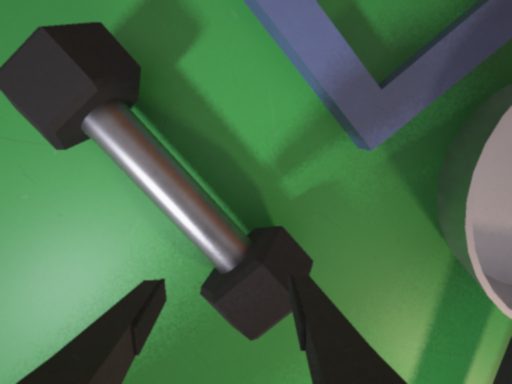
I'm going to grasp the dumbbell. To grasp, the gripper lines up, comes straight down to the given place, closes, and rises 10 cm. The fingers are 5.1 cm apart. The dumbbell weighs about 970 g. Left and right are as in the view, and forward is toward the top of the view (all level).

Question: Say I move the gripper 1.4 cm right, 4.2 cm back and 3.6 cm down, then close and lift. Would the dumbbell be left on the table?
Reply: Yes.

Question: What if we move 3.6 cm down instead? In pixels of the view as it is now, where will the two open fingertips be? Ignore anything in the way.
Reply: [185, 254] and [281, 251]

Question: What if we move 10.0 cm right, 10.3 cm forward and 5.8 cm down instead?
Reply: [373, 56] and [469, 53]

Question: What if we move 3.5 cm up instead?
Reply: [134, 347] and [301, 342]

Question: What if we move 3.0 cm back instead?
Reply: [170, 352] and [287, 349]

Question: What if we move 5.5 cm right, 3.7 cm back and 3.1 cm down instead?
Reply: [287, 323] and [382, 320]

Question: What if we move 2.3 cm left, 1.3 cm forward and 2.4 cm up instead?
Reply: [74, 291] and [229, 286]

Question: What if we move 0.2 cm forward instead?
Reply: [165, 284] and [289, 281]
